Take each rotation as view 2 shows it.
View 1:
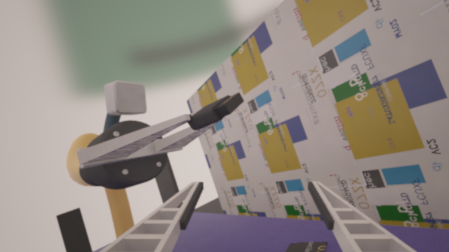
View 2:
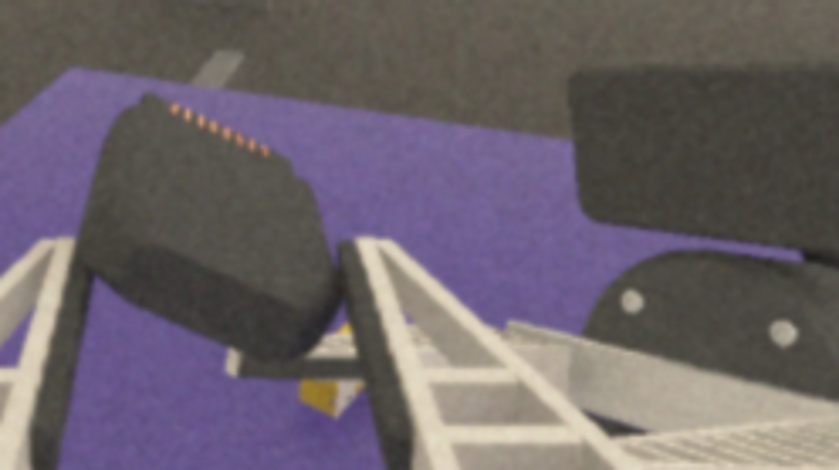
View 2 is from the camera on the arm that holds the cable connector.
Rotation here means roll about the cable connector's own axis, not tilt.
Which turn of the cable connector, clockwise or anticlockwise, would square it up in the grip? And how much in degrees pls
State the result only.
27 degrees anticlockwise
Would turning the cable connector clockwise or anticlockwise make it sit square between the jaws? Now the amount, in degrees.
27 degrees anticlockwise
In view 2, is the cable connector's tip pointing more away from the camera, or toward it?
away
